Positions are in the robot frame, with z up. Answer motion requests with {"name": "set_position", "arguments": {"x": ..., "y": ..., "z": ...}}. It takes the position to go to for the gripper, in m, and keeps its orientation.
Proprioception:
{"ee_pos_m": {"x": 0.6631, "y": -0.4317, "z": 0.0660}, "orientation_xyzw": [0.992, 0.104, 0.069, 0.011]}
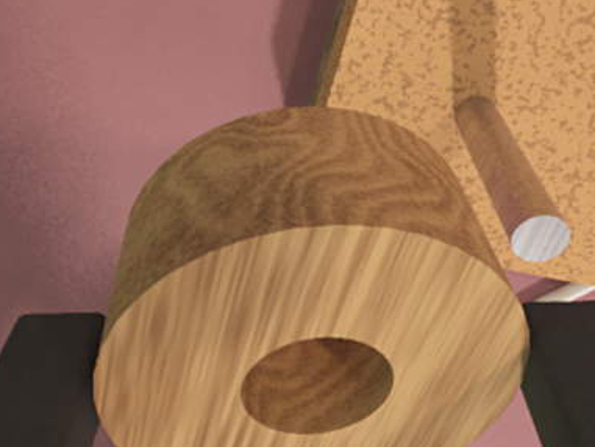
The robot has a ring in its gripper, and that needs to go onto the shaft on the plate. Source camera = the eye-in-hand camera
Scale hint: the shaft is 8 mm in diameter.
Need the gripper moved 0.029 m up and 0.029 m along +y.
{"name": "set_position", "arguments": {"x": 0.6631, "y": -0.4027, "z": 0.0950}}
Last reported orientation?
[0.992, 0.104, 0.069, 0.011]
